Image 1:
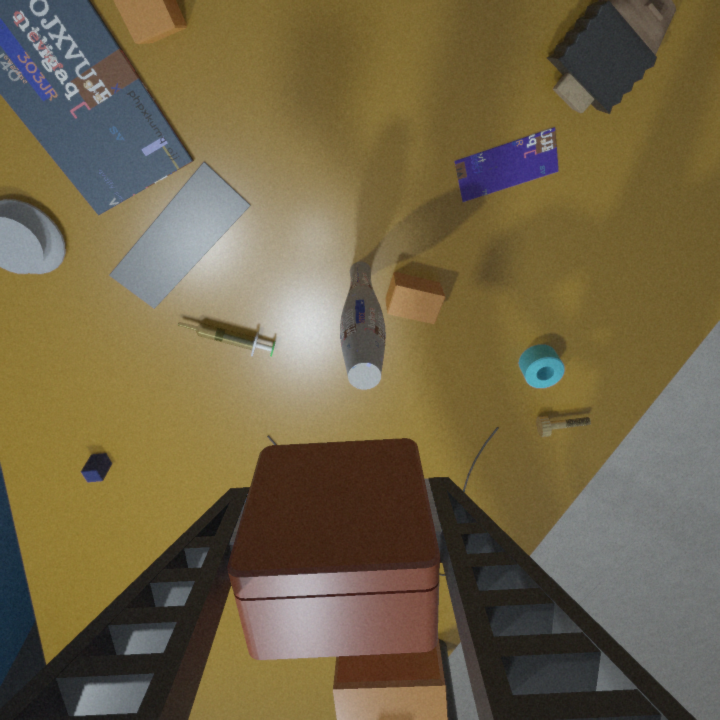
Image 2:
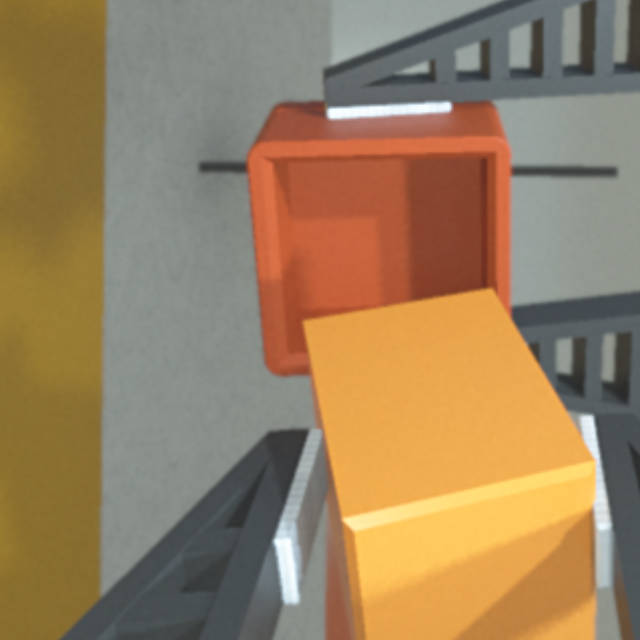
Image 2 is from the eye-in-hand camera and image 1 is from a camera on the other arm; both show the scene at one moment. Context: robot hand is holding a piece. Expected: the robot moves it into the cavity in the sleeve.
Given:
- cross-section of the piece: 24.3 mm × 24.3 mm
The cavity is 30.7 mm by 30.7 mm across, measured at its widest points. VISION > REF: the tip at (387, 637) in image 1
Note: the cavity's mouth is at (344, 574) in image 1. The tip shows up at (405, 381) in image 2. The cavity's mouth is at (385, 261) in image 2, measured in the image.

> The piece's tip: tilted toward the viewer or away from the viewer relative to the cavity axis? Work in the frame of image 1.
away

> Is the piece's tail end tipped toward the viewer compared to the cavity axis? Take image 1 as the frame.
yes

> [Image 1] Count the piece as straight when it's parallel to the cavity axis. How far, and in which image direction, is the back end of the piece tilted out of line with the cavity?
1.6° to the right

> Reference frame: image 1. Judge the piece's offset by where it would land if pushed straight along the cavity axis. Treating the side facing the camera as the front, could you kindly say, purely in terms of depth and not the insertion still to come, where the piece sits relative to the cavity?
In front of it

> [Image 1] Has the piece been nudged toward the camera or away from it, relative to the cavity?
Toward it

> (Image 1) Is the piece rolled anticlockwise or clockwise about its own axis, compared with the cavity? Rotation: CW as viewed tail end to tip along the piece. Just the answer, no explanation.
anticlockwise
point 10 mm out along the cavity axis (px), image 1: (347, 604)
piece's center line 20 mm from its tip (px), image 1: (393, 702)
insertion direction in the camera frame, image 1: [-0.05, -0.90, -0.44]
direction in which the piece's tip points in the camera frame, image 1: [-0.09, -0.96, -0.26]
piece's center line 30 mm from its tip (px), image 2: (460, 536)
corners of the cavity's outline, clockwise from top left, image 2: (271, 165), (487, 159), (488, 348), (286, 358)
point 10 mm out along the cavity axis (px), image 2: (383, 290)
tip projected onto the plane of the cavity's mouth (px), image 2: (406, 315)
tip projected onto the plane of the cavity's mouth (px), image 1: (385, 583)

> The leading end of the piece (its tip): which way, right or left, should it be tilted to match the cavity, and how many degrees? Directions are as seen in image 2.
Right, 11.3°

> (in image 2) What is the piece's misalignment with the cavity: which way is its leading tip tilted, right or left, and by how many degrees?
Left, 11.3 degrees

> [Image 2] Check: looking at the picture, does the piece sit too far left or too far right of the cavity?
Too far right

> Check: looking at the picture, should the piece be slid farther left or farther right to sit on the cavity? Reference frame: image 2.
Farther left
